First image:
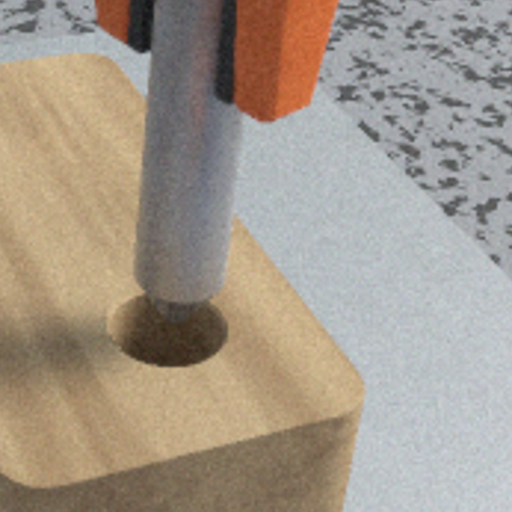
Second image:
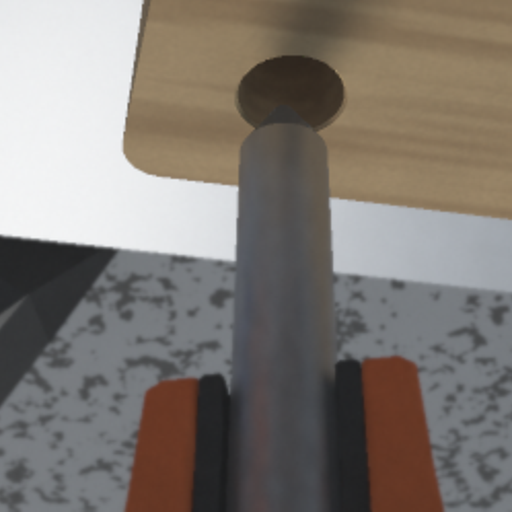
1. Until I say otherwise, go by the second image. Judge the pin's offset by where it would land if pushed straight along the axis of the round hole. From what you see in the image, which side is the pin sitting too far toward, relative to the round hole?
The left
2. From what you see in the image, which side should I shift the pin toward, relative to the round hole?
The right
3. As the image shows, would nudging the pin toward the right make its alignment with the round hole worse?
No
